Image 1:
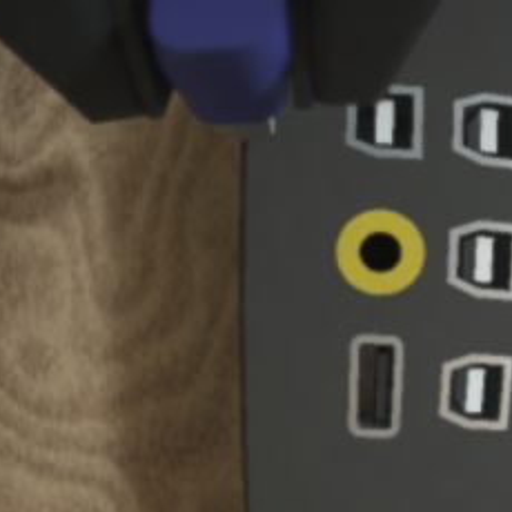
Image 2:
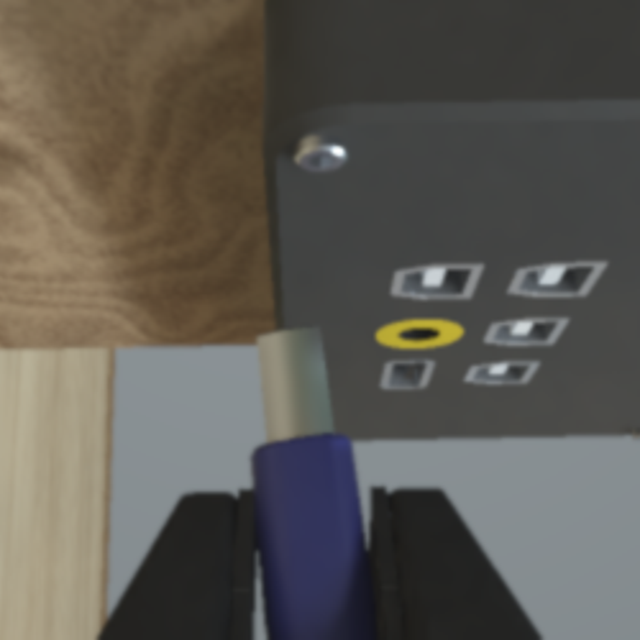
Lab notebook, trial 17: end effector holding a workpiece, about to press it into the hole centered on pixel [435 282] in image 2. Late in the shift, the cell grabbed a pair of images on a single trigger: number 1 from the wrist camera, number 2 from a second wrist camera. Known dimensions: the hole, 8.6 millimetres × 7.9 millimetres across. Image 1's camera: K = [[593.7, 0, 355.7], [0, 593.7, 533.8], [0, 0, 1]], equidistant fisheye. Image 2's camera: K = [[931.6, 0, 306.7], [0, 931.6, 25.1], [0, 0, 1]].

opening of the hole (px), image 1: [384, 120]
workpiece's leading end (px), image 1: [245, 113]
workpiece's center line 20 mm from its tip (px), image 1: [231, 60]
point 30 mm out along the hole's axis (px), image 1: [399, 39]
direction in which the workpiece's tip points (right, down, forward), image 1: [-0.11, -0.41, 0.91]
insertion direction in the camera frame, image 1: [0.00, -0.41, 0.91]
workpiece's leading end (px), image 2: [288, 339]
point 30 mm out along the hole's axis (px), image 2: [464, 564]
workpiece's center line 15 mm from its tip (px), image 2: [304, 476]
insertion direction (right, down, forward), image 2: [-0.02, -0.80, 0.59]
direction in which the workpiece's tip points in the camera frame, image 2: [-0.13, -0.80, 0.59]
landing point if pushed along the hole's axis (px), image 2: [287, 286]
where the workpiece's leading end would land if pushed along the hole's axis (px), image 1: [253, 124]
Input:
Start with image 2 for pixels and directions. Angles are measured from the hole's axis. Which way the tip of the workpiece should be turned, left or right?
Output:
It should be turned to the right.
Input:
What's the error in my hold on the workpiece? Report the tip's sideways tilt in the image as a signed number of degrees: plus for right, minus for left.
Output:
-6°
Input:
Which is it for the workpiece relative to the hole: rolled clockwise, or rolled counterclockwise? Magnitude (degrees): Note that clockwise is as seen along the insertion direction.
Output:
0°
